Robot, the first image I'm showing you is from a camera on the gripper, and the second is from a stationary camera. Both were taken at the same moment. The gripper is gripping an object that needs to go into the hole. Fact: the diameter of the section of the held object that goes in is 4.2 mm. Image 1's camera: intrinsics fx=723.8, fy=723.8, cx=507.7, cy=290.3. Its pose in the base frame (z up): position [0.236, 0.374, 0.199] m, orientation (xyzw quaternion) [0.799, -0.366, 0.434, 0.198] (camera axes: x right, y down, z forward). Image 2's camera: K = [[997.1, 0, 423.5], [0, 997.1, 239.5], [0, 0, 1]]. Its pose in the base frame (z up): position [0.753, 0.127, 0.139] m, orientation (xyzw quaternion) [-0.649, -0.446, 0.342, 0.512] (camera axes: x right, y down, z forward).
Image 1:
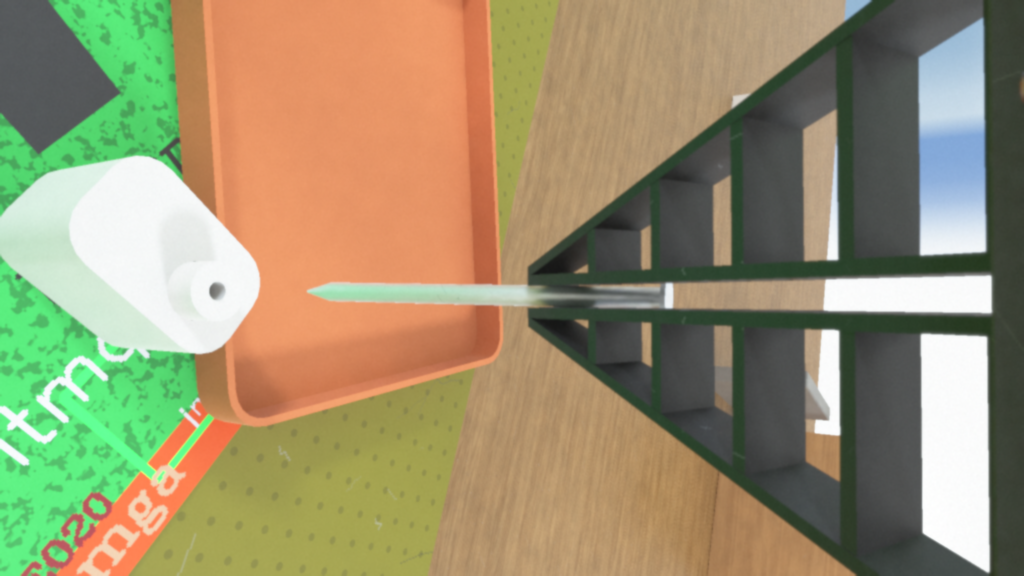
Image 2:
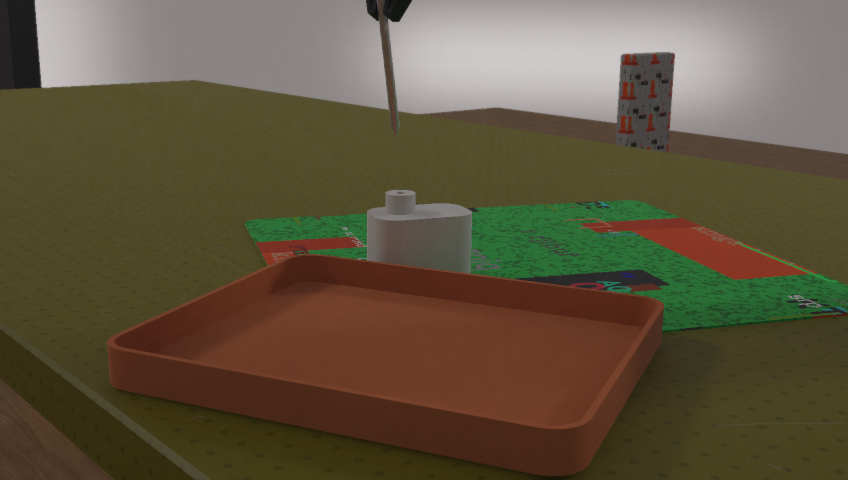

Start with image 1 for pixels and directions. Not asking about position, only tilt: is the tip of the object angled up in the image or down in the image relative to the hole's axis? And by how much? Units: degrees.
0.9 deg up
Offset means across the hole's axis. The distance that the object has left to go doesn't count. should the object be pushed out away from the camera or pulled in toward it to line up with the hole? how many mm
pulled in toward the camera, 4.0 mm
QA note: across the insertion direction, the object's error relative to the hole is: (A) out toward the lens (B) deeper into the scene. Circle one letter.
B
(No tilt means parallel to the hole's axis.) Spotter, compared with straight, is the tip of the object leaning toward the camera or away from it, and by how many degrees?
Toward the camera, 11.6°
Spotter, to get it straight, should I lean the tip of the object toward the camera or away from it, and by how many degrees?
Away from the camera, 11.6°
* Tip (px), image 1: [308, 291]
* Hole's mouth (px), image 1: [218, 291]
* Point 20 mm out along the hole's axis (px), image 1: [272, 291]
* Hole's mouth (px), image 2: [400, 192]
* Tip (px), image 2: [396, 138]
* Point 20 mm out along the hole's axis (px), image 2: [400, 151]
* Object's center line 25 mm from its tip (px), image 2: [390, 87]
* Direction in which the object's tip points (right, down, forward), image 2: [0.10, 0.91, 0.40]
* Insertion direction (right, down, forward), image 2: [-0.01, 0.97, 0.24]
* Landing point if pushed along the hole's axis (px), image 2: [396, 194]
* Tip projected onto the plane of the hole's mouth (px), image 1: [232, 291]
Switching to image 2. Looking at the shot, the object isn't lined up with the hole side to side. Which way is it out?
Left
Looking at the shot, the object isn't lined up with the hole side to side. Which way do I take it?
Right
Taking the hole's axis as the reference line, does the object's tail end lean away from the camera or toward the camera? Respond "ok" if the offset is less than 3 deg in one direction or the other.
Toward
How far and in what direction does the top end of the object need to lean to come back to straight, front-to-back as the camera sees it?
9.7° away from the camera
